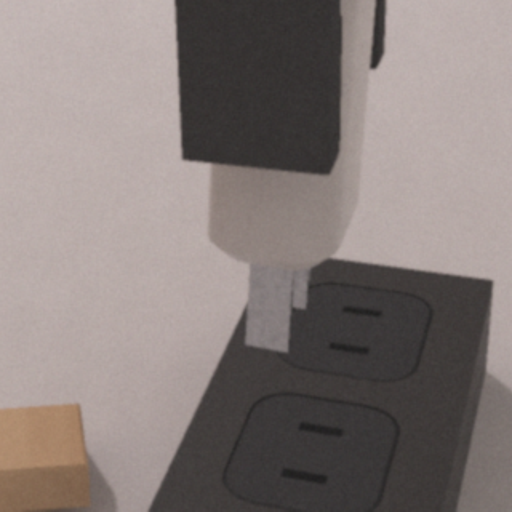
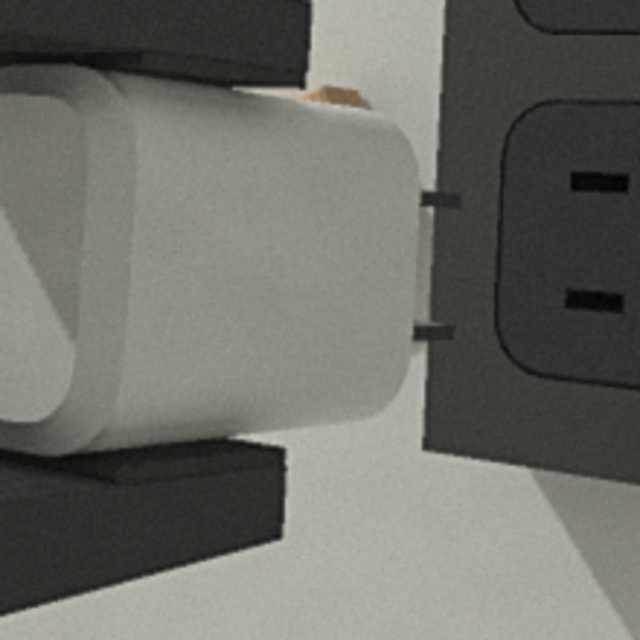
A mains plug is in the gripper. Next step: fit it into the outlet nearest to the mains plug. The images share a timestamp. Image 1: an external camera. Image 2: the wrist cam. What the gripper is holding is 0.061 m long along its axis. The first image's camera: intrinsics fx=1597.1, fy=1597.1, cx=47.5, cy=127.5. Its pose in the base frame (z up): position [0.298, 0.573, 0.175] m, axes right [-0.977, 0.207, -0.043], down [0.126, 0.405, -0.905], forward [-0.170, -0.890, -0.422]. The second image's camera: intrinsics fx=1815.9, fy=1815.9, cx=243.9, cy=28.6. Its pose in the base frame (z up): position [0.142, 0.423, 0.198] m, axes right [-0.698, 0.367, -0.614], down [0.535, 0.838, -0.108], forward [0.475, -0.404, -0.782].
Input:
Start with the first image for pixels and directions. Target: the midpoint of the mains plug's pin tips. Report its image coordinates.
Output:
(277, 326)
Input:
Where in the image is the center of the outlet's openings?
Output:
(312, 452)
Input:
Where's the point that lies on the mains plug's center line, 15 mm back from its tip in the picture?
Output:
(282, 239)
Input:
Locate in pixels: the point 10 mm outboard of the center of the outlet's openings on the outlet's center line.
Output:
(314, 399)
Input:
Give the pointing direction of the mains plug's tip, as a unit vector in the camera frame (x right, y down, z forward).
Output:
[0.01, 0.90, 0.43]
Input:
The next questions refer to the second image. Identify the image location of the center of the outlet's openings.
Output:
(596, 241)
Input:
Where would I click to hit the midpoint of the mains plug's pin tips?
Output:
(431, 264)
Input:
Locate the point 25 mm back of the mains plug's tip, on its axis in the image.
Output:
(288, 261)
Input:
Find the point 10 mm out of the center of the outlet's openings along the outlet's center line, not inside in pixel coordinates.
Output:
(552, 240)
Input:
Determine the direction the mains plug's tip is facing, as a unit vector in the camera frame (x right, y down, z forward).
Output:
[0.59, 0.11, 0.80]
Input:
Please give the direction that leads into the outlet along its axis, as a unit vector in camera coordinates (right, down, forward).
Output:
[0.61, 0.11, 0.78]
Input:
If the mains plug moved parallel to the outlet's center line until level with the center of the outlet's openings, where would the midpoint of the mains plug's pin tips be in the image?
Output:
(550, 265)
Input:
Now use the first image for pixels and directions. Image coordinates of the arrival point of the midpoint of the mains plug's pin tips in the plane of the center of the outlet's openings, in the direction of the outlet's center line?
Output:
(274, 457)
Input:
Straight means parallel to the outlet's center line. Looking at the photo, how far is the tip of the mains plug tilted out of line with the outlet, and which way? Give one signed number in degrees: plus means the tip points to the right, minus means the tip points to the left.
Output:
-2.0°
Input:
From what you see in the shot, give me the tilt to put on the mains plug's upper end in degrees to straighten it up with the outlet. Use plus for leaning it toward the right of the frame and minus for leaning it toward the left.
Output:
-2.0°
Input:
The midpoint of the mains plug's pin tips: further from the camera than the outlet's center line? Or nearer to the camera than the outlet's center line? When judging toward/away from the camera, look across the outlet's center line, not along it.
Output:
nearer
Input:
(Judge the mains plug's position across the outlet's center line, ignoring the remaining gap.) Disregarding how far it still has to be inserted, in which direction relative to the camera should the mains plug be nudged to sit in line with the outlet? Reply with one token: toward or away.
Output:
away
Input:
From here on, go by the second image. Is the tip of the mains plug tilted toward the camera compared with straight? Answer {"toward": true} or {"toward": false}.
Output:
{"toward": false}
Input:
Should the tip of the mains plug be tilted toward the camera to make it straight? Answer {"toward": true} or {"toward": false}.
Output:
{"toward": true}
